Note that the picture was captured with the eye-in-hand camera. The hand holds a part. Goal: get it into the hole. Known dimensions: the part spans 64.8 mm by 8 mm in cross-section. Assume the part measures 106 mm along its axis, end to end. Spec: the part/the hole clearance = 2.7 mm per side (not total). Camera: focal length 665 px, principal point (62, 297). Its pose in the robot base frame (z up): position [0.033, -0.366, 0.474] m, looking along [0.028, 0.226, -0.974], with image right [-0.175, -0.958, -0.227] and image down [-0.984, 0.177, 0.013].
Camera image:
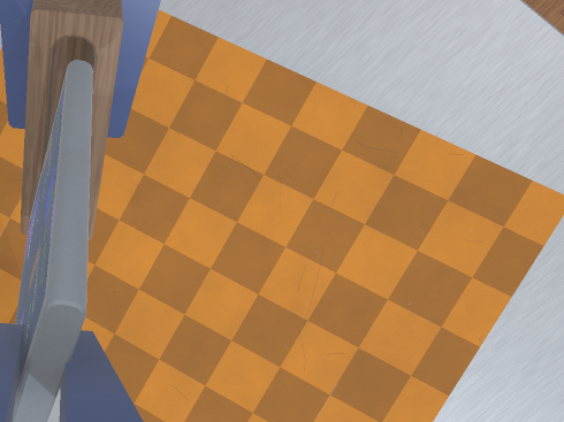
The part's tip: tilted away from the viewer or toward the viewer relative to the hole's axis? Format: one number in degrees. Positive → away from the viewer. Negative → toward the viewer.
0
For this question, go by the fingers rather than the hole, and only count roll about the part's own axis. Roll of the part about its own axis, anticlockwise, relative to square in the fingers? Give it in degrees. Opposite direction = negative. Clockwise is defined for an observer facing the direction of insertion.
-8
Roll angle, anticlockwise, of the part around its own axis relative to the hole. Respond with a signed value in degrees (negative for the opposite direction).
-8
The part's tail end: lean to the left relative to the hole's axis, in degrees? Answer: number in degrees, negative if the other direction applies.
0
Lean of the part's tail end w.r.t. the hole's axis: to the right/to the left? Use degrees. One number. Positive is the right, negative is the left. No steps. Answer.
0
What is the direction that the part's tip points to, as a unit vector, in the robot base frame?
[0.68, 0.00, -0.73]
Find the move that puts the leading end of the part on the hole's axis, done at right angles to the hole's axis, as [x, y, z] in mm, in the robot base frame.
[-0.5, -1.9, -0.5]
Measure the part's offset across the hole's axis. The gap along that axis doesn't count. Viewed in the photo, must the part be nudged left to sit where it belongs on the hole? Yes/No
No
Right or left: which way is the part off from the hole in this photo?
It's off to the left.
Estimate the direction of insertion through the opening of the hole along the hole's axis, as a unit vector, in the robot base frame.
[0.68, 0.00, -0.73]
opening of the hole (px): (65, 140)
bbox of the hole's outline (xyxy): [41, 39, 94, 221]
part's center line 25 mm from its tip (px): (54, 194)
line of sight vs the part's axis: 31°
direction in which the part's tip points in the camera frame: [0.05, -0.68, 0.73]
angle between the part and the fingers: 23°
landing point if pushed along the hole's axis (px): (59, 139)
